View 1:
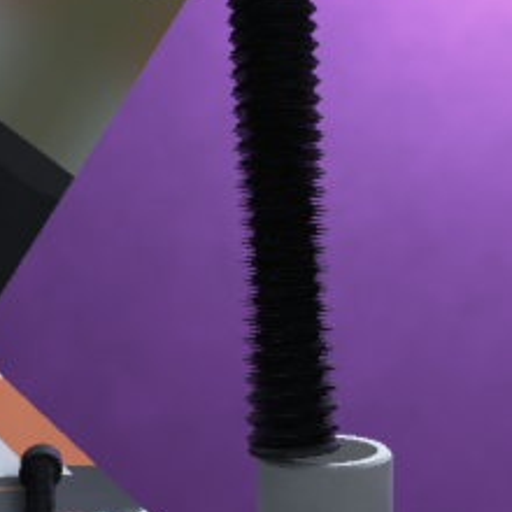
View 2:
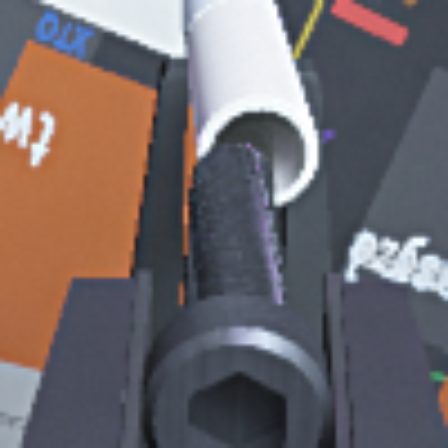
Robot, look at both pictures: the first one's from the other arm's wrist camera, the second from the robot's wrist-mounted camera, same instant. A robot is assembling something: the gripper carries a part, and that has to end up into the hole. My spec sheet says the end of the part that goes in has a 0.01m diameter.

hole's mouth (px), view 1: [324, 449]
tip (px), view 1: [294, 451]
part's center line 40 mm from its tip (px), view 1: [274, 67]
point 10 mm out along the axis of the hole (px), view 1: [324, 353]
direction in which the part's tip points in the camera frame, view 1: [0.06, 0.99, -0.15]
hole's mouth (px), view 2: [258, 154]
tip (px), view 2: [231, 181]
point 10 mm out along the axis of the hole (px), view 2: [265, 185]
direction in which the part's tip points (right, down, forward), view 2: [-0.03, -0.26, 0.96]
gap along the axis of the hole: 1 mm
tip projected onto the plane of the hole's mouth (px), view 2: [231, 179]
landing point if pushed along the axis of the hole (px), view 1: [294, 457]
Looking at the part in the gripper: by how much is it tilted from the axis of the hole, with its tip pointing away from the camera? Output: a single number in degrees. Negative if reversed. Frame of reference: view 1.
-5
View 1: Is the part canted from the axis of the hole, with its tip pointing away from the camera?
no
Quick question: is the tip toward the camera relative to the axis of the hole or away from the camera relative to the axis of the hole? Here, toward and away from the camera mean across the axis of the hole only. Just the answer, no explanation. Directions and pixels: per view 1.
toward
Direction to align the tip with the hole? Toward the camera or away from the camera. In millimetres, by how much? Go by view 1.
away, 3 mm
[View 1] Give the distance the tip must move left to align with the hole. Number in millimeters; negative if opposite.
-3
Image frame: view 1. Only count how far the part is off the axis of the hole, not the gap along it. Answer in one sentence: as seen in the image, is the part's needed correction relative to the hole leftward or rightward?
Its needed correction is rightward.
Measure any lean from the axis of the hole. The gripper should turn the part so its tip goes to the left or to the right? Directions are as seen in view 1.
So the tip goes to the left.
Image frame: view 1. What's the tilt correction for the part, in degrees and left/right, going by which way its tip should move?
3° left
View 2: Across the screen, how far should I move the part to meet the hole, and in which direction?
4 mm to the right
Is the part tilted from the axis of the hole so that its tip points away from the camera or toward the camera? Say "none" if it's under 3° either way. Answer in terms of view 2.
away
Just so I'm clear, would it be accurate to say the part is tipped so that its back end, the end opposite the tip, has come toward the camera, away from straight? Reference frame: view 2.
Yes
